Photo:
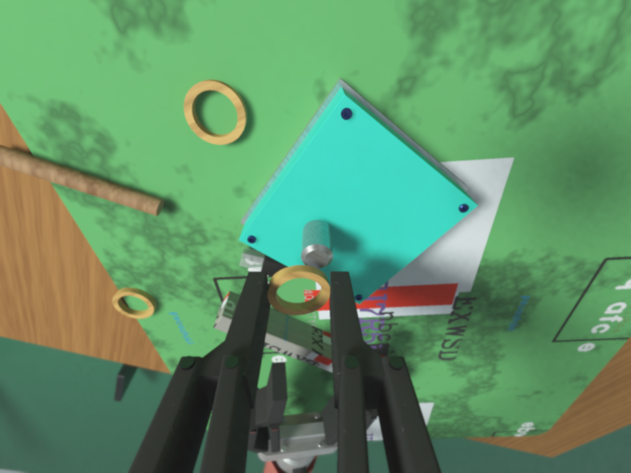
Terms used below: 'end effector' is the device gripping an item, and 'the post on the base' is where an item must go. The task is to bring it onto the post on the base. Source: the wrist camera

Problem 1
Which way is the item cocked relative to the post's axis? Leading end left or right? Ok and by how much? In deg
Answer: Left, 6°

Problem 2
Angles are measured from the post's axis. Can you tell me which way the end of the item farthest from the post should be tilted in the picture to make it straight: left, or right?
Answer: Left

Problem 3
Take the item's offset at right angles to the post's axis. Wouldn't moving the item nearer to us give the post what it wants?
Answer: Yes

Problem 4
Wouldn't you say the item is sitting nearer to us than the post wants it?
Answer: No

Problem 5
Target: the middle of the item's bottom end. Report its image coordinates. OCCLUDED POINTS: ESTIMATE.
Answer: (298, 287)

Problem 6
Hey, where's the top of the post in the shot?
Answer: (316, 259)

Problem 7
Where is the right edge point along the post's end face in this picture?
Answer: (328, 259)

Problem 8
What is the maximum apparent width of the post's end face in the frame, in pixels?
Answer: 24 px

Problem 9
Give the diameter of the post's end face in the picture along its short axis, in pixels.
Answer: 18 px

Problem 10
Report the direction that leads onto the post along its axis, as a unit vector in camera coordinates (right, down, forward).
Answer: [0.00, -0.58, 0.81]

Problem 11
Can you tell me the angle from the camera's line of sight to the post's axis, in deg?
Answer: 40°

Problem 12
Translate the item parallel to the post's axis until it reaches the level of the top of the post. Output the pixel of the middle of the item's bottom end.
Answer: (299, 280)
